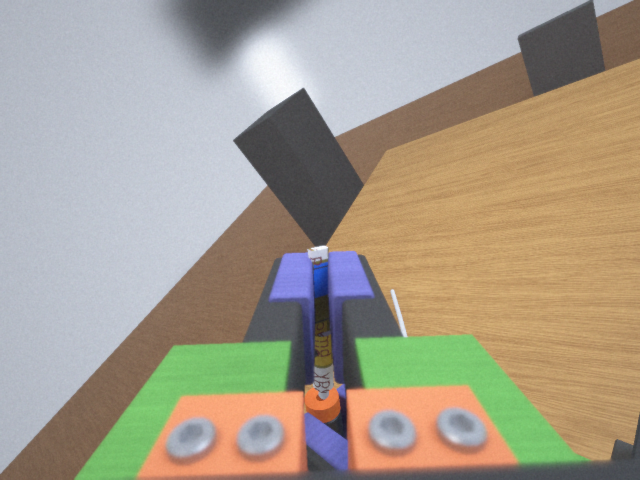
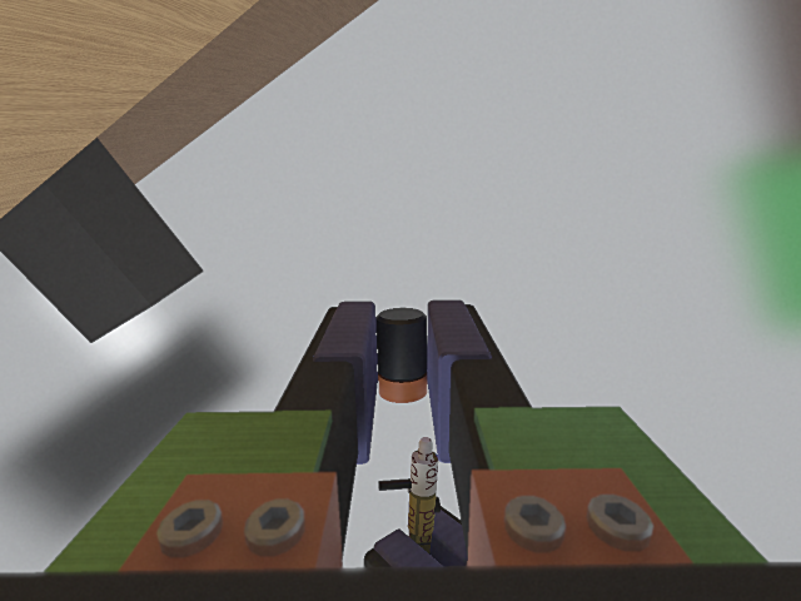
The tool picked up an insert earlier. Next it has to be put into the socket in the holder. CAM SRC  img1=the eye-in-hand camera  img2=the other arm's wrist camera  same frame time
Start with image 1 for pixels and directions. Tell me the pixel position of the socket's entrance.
[321, 396]
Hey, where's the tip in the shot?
[323, 396]
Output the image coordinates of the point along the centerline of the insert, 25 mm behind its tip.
[321, 337]
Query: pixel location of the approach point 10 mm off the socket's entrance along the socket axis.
[318, 376]
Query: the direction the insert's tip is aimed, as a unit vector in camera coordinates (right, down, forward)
[0.04, 0.97, 0.26]
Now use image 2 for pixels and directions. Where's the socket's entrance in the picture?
[403, 391]
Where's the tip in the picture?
[426, 439]
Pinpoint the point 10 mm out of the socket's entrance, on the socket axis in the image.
[403, 421]
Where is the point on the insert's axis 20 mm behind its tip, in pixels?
[422, 503]
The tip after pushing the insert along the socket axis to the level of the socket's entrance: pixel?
[425, 407]
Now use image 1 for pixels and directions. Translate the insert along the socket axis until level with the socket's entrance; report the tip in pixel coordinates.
[327, 417]
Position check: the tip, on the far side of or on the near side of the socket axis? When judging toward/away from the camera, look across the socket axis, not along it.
Near side
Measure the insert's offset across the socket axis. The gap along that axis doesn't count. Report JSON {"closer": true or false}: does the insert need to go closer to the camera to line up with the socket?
{"closer": false}
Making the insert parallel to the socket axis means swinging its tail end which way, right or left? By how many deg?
5 deg left
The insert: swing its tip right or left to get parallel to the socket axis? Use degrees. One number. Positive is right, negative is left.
5
